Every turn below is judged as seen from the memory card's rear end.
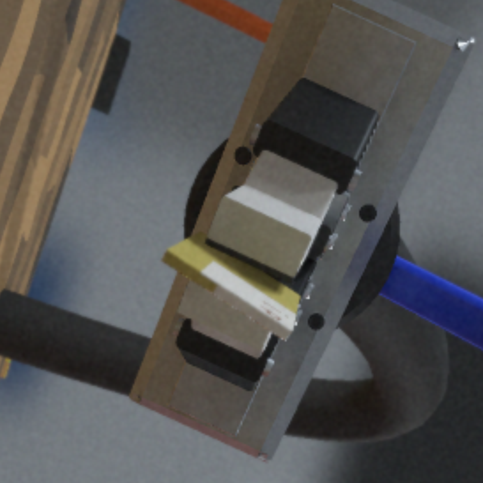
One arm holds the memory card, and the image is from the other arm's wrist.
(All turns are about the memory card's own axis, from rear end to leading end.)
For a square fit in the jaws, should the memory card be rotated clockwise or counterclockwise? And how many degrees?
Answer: Clockwise, 9°
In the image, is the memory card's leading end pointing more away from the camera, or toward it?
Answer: Toward
